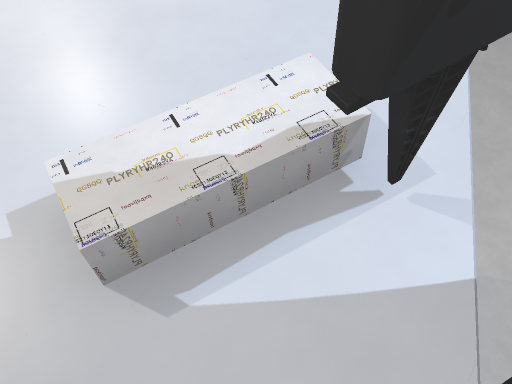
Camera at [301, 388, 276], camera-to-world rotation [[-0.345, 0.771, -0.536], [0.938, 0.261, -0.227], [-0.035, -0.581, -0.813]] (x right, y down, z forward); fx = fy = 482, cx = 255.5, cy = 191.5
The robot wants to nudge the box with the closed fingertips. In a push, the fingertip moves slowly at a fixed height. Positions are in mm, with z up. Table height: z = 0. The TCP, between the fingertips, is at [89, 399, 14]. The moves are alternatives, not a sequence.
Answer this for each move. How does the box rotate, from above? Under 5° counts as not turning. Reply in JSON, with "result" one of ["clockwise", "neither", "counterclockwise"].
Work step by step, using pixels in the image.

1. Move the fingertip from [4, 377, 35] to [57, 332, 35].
Center of mass: [215, 159]
Path: [391, 68] to [313, 103]
The line of the push goes through the center of mass.
That leaves almost no lever to turn it.
Answer: {"result": "neither"}

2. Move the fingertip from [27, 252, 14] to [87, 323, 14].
Center of mass: [215, 159]
Path: [226, 76] to [286, 150]
Looking along the push, its line passes 50 mm left of the center of mass.
Pushing on the left turns it clockwise.
Answer: {"result": "clockwise"}

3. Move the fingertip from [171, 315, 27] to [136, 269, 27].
Center of mass: [215, 159]
Path: [231, 234] to [186, 170]
Looking along the push, its line passes 22 mm left of the center of mass.
Pushing on the left turns it clockwise.
Answer: {"result": "clockwise"}

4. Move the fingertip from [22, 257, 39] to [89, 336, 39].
Center of mass: [215, 159]
Path: [232, 47] to [306, 132]
Looking along the push, its line passes 57 mm left of the center of mass.
Pushing on the left turns it clockwise.
Answer: {"result": "clockwise"}

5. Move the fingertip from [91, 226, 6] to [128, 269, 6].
Center of mass: [215, 159]
Path: [164, 131] to [196, 181]
Looking along the push, its line passes 16 mm right of the center of mass.
Pushing on the right turns it counterclockwise.
Answer: {"result": "counterclockwise"}

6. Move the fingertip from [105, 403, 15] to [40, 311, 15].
Center of mass: [215, 159]
Path: [396, 199] to [291, 101]
Looking along the push, its line passes 81 mm right of the center of mass.
Pushing on the right turns it counterclockwise.
Answer: {"result": "counterclockwise"}
